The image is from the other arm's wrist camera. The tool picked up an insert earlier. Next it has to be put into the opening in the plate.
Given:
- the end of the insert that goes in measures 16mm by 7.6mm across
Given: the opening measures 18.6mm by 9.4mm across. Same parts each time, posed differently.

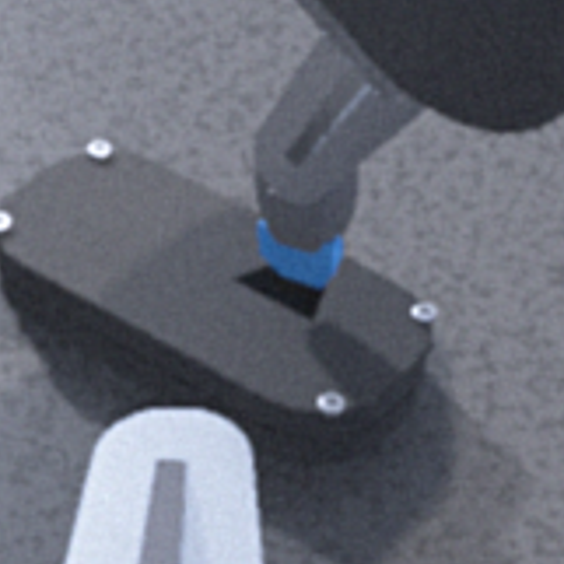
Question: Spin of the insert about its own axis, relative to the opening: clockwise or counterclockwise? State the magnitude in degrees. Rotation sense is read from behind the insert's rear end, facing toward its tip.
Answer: 0°

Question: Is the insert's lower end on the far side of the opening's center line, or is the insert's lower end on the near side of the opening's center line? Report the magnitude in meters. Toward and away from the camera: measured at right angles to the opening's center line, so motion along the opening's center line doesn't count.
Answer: near side, 0.0026 m

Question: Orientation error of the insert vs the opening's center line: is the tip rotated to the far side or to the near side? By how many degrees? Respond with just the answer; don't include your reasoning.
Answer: near side, 10°

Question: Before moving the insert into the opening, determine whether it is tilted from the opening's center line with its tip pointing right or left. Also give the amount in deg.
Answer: right, 6°
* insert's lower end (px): [307, 276]
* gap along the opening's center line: 0.0052 m

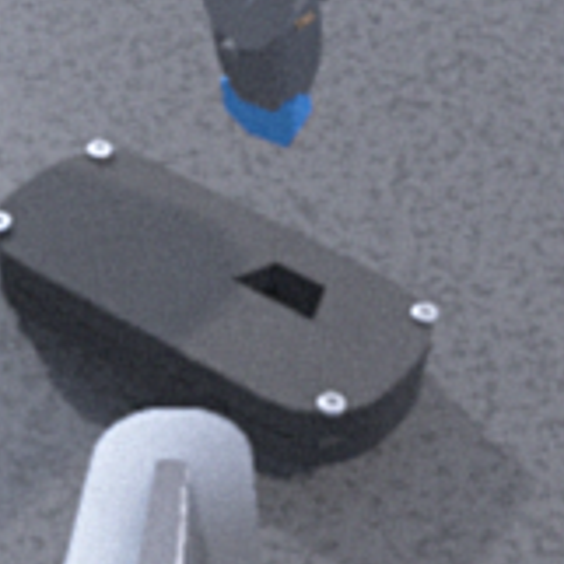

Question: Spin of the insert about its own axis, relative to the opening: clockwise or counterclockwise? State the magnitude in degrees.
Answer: clockwise, 6°

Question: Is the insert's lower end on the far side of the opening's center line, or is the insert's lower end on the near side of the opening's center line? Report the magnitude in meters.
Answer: far side, 0.0029 m

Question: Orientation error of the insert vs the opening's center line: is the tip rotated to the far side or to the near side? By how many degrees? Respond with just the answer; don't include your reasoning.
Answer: near side, 4°

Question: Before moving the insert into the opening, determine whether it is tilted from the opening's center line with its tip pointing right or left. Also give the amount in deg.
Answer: right, 9°
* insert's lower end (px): [275, 135]
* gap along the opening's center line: 0.0307 m

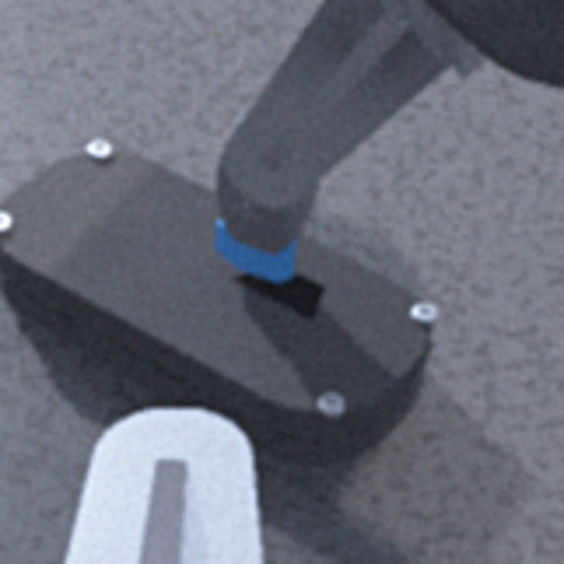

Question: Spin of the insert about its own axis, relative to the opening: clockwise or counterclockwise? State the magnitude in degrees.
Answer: counterclockwise, 10°

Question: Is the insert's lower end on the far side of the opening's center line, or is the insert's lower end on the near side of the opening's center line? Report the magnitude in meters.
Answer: far side, 0.0032 m

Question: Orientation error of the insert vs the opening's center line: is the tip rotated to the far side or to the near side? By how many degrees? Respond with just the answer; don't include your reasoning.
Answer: 0°

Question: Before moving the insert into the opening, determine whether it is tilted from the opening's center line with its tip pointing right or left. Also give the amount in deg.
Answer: right, 1°
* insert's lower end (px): [261, 268]
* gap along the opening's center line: 0.0013 m

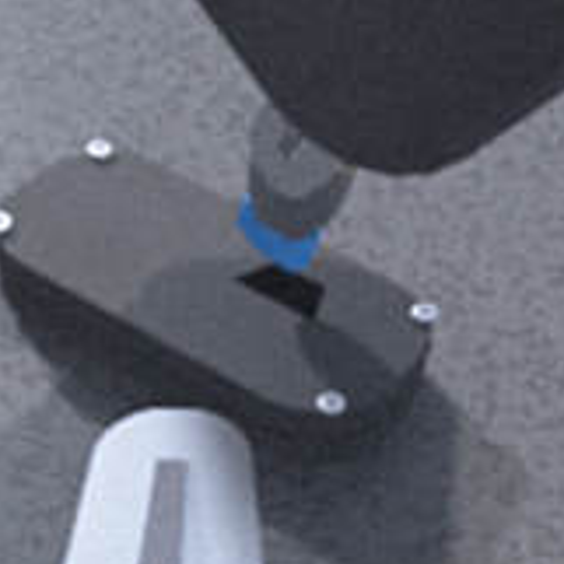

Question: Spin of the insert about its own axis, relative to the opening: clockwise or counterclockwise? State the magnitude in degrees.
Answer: clockwise, 1°

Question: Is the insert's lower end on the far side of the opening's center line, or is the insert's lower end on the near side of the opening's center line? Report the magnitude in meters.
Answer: far side, 0.0014 m

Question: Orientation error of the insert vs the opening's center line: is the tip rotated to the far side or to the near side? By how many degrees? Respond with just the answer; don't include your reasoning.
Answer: near side, 1°

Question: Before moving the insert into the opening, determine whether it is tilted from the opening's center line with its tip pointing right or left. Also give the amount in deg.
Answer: left, 7°
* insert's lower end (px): [279, 255]
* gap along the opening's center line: 0.0061 m

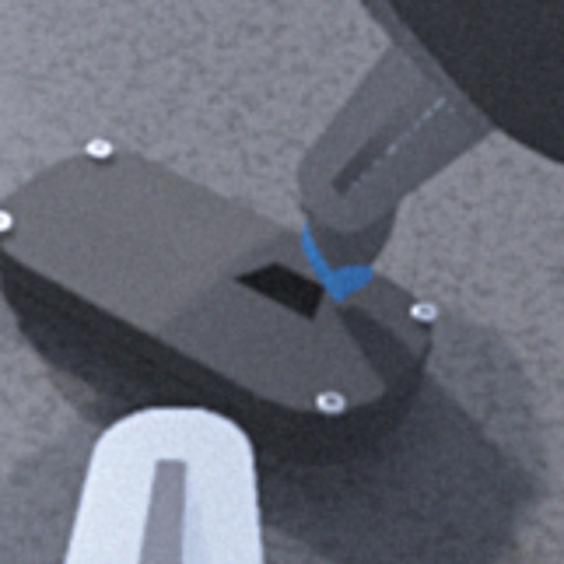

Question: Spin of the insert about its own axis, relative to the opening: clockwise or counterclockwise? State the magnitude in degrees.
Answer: clockwise, 30°

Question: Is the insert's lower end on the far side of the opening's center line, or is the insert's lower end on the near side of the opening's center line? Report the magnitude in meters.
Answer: near side, 0.0014 m

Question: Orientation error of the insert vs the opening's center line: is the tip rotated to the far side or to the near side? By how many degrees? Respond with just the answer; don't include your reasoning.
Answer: 0°

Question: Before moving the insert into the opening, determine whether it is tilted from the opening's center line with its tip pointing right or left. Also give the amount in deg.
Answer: left, 1°
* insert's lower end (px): [335, 284]
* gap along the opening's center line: 0.0030 m

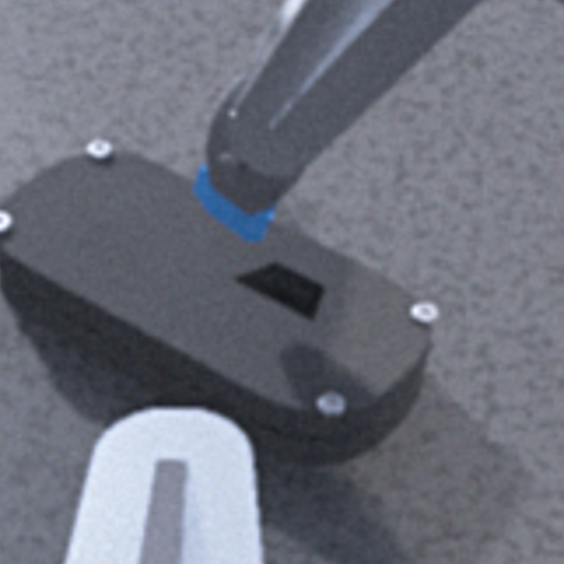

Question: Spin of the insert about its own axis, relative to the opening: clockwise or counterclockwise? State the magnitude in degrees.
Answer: 0°

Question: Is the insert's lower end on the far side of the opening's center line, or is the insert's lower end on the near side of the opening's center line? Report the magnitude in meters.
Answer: far side, 0.0042 m

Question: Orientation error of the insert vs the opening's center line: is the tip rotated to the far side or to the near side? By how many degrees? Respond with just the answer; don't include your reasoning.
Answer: far side, 7°

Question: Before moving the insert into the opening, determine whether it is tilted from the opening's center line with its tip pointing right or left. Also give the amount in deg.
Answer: left, 10°
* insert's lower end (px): [234, 221]
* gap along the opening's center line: 0.0108 m

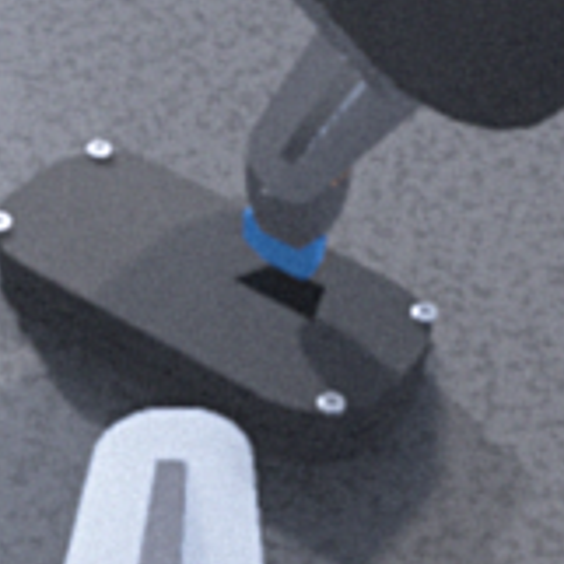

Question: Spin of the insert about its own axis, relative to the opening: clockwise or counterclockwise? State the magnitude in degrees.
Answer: 0°

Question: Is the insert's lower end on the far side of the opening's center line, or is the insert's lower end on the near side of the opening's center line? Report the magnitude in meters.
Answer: 0.0000 m

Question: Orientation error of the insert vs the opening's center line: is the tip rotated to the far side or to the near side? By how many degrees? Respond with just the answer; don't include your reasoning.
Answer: 0°

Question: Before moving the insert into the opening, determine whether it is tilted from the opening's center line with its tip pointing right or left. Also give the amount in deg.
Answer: 0°
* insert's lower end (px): [288, 262]
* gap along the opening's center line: 0.0058 m

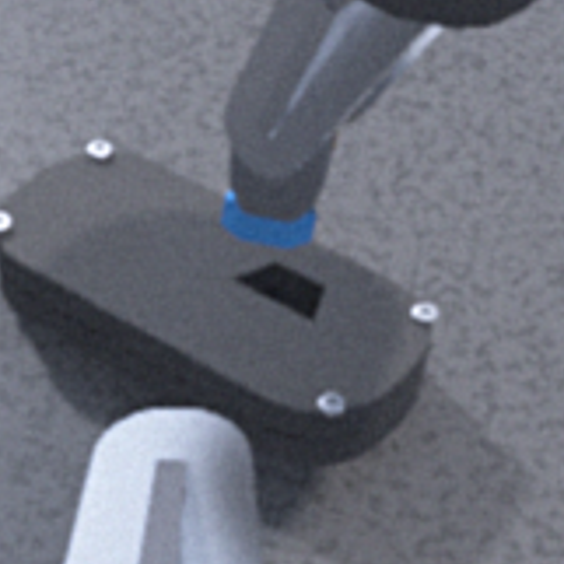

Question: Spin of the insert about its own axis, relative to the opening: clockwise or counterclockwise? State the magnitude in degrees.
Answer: counterclockwise, 28°

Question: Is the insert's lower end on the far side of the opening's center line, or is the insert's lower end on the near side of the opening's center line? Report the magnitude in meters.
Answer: near side, 0.0036 m

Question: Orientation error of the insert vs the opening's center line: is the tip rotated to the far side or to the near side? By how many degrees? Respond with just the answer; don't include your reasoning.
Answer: far side, 3°

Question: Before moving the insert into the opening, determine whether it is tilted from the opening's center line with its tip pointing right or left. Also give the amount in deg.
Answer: left, 4°
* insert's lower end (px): [265, 236]
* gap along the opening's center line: 0.0142 m
